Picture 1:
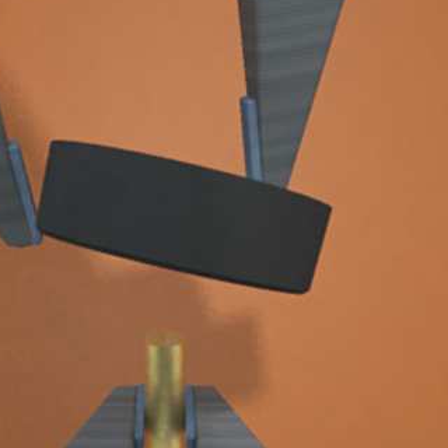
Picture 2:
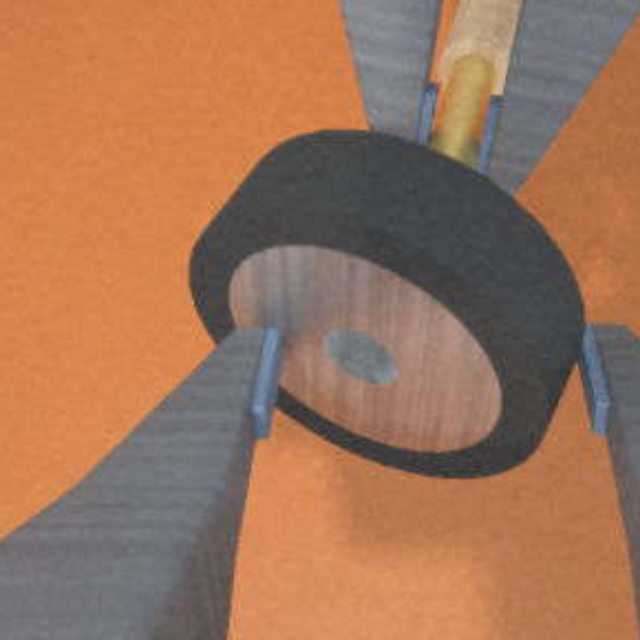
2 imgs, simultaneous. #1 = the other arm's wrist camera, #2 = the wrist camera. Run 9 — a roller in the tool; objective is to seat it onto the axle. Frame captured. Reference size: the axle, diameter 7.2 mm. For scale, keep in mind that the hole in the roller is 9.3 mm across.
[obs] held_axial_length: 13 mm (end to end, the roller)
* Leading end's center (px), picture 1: [172, 261]
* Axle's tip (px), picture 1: [164, 338]
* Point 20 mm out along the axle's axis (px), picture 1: [164, 219]
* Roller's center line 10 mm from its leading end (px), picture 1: [186, 199]
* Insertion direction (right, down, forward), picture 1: [0.00, 0.92, 0.40]
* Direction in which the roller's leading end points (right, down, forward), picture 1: [-0.22, 0.95, 0.20]
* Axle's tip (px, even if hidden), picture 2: [437, 210]
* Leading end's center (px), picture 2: [409, 275]
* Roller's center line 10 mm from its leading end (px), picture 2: [373, 335]
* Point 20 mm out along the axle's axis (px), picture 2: [410, 307]
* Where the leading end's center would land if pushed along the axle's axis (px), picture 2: [426, 214]
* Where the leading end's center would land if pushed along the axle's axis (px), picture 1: [172, 336]
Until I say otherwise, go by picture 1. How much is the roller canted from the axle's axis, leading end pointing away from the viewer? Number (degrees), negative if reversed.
-12
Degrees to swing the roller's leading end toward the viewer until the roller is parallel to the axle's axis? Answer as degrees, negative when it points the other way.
-12
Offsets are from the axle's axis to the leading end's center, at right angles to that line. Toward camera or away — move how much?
1 mm toward the camera.
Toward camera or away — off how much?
1 mm away from the camera.
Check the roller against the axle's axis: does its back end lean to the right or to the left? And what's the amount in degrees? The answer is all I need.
Right, 13°
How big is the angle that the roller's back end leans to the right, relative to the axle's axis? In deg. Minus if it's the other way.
13
